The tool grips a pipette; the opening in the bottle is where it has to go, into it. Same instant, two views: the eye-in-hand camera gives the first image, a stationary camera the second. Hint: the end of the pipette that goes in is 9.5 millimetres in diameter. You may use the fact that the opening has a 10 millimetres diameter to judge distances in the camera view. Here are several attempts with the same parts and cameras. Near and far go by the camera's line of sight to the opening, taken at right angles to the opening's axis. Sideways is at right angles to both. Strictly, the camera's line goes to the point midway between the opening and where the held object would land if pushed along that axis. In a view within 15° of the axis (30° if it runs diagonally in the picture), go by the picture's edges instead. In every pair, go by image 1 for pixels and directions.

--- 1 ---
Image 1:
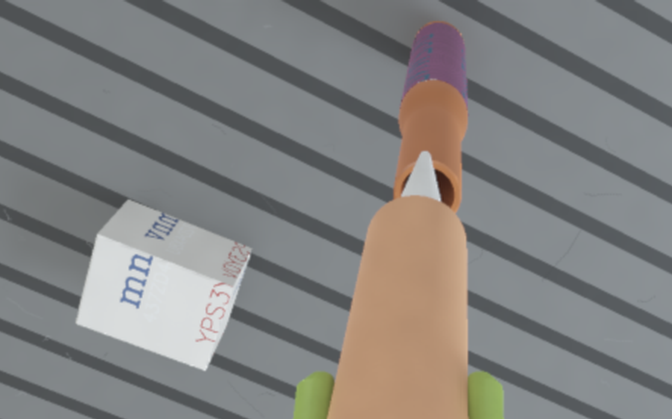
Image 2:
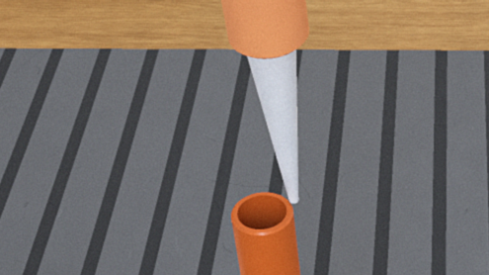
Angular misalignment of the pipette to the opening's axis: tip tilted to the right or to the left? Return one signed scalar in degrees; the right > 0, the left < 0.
0

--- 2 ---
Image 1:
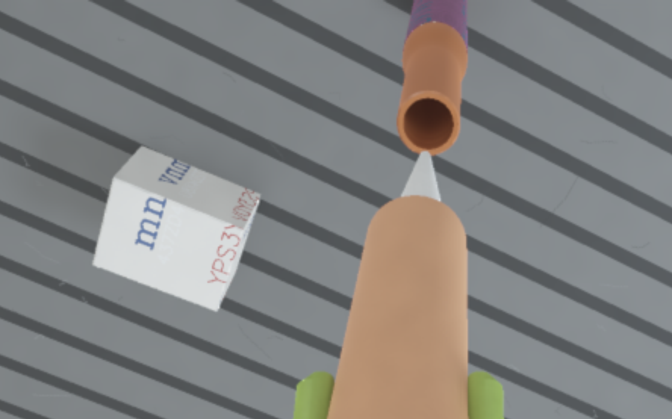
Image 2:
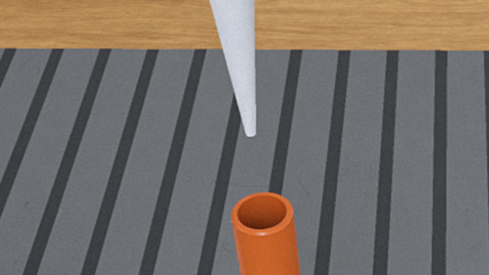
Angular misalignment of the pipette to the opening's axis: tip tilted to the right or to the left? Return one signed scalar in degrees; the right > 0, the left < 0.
0

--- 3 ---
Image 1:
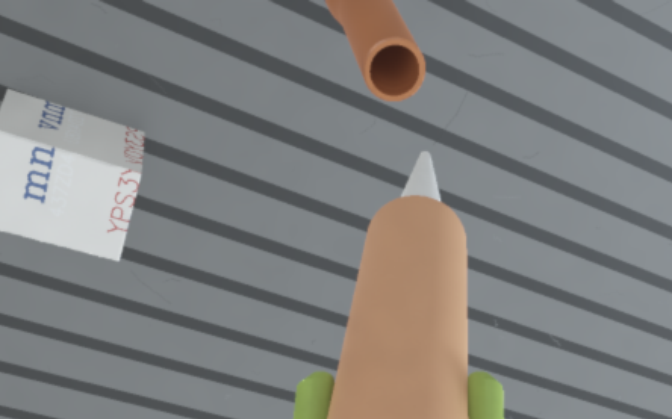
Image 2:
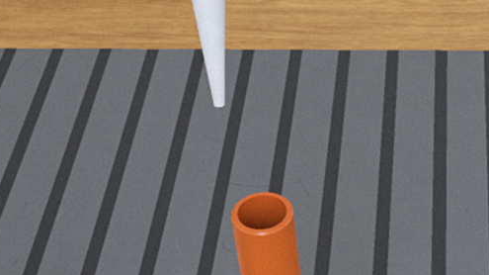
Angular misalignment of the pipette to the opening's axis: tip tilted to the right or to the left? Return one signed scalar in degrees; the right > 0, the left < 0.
9

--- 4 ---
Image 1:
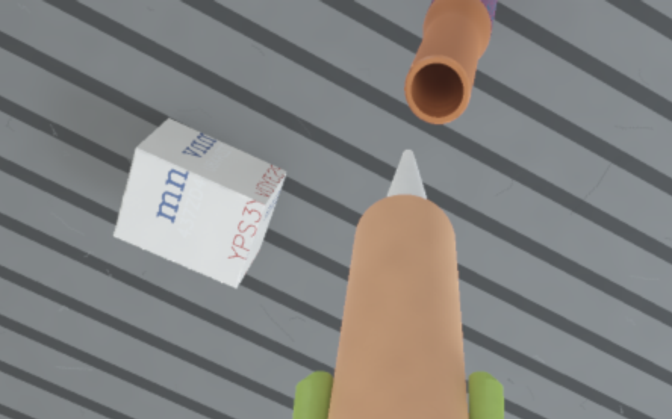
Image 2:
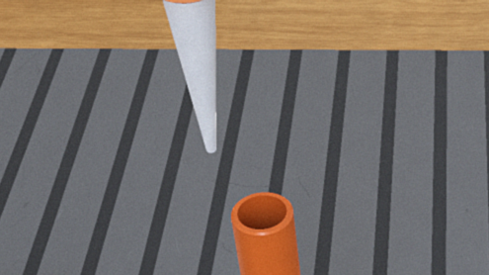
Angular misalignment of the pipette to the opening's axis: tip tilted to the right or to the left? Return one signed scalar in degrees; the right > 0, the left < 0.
-5

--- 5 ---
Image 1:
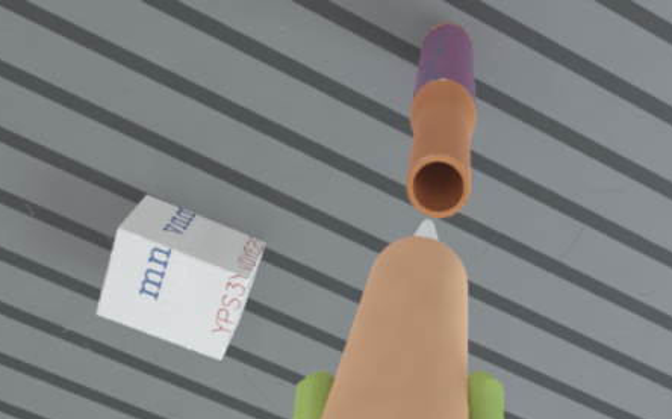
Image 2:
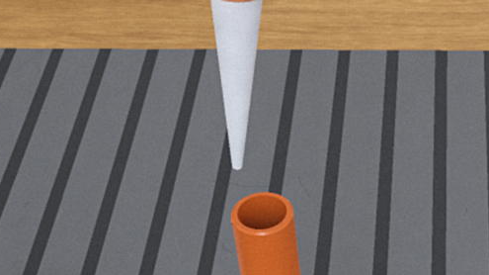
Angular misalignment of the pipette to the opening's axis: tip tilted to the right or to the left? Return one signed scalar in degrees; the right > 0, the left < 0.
1
